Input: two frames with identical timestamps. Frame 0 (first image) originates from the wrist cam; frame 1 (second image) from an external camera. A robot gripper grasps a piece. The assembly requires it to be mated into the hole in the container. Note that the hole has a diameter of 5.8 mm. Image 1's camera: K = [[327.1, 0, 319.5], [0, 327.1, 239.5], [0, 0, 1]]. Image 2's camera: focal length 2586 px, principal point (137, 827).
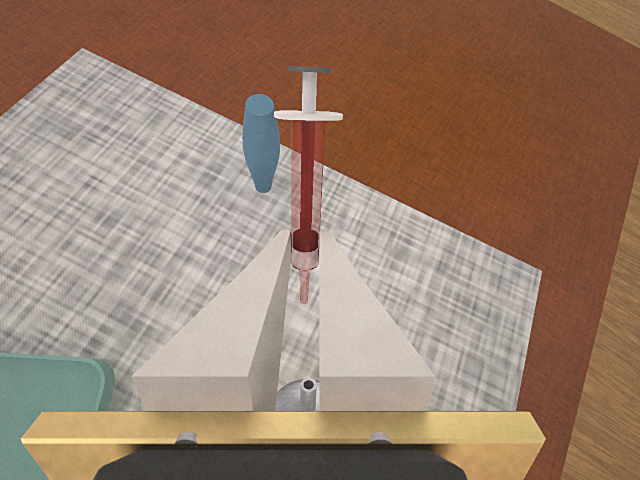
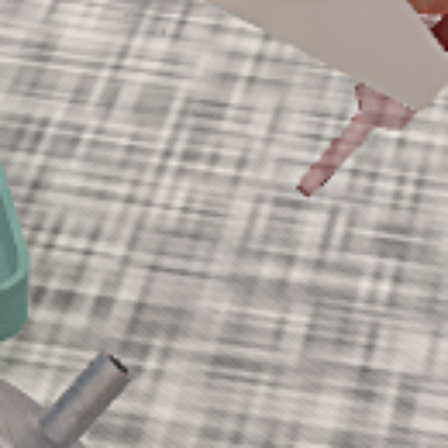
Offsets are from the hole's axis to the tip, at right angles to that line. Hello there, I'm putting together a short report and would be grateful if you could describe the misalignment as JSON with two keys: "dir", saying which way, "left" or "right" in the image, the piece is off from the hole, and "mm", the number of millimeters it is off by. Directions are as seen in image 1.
{"dir": "left", "mm": 3.9}
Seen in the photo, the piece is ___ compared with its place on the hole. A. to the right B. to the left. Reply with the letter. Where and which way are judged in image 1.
B
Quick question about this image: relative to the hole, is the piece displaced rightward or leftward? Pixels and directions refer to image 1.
It's displaced leftward.
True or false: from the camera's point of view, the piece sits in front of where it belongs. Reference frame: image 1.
False
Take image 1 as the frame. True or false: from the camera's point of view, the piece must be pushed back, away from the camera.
False
